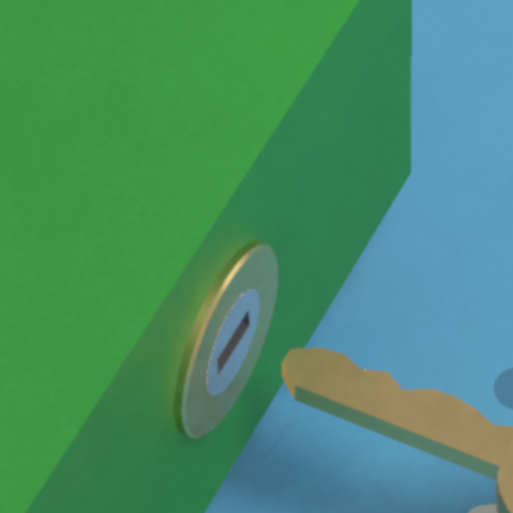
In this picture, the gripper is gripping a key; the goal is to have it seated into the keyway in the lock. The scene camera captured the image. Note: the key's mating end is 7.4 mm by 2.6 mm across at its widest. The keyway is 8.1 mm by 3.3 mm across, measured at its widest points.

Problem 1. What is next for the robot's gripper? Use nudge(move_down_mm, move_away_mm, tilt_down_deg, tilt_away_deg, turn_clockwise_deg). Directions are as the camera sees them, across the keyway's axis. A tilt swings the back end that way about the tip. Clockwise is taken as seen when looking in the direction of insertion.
nudge(0.1, 0.6, 0, 0, -7)
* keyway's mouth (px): (233, 342)
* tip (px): (286, 362)
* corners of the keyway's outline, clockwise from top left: (248, 309), (249, 325), (218, 375), (216, 359)
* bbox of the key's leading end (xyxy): [281, 348, 290, 376]
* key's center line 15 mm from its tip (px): (400, 407)
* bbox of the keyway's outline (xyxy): [216, 309, 249, 375]
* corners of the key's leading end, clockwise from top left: (290, 348), (290, 363), (281, 376), (282, 361)
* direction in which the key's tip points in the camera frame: [-0.90, -0.32, 0.29]
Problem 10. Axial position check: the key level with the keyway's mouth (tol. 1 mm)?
no
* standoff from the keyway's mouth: 7.2 mm
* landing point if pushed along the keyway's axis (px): (231, 341)
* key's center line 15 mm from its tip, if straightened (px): (400, 407)
